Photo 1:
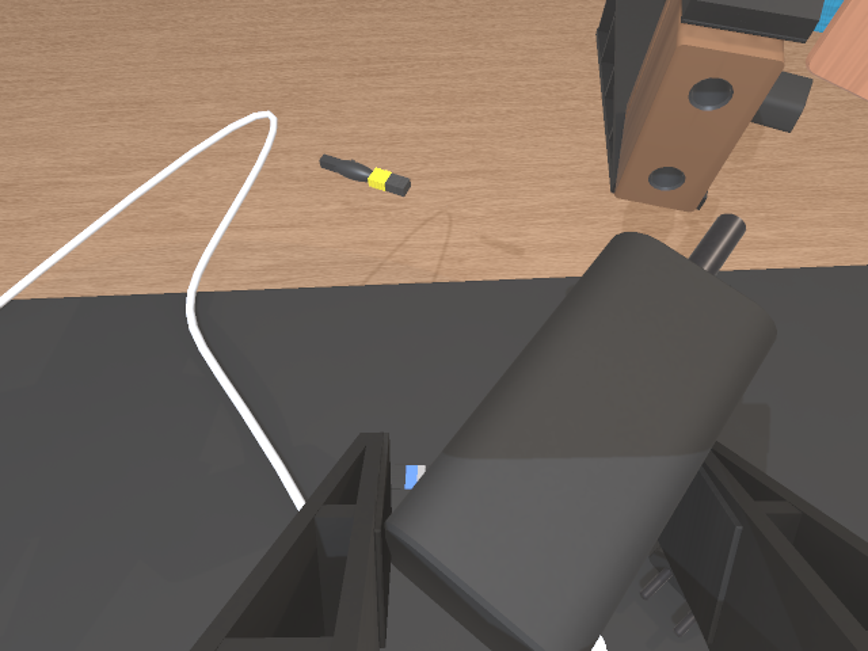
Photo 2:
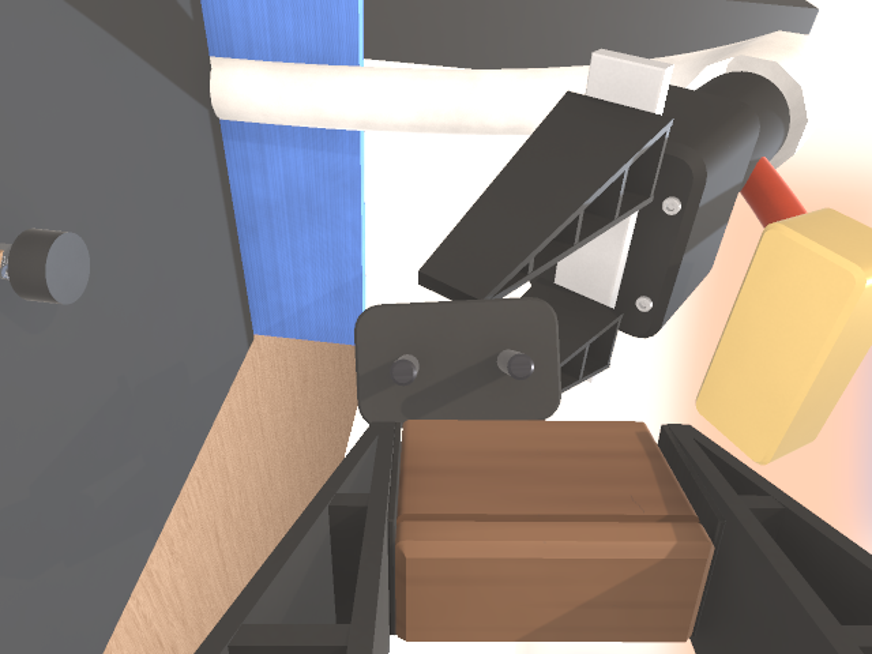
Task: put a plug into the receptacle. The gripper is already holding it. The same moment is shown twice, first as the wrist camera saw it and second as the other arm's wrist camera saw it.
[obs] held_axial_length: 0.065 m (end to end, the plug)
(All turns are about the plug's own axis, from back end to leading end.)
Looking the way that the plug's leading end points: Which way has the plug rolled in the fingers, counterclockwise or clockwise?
Clockwise
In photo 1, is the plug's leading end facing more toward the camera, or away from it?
Away
